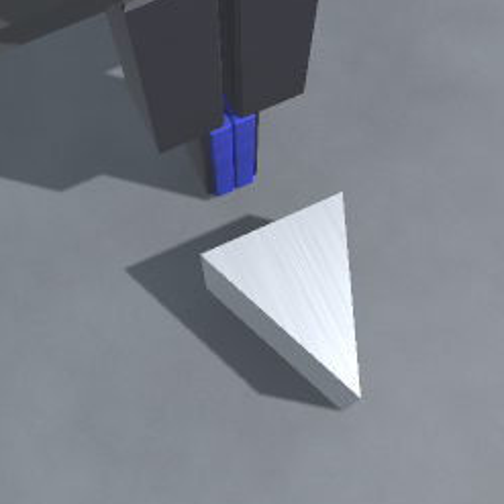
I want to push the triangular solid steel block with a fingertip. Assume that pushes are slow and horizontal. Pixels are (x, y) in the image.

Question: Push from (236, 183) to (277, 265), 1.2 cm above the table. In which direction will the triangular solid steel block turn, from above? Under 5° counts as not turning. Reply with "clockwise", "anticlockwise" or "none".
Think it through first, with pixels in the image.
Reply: In the image, it goes mostly down.
The center of mass is at (296, 295).
The push's line passes through the center of mass.
Pushing down, through the center of mass, slides it with almost no turn.
Answer: none
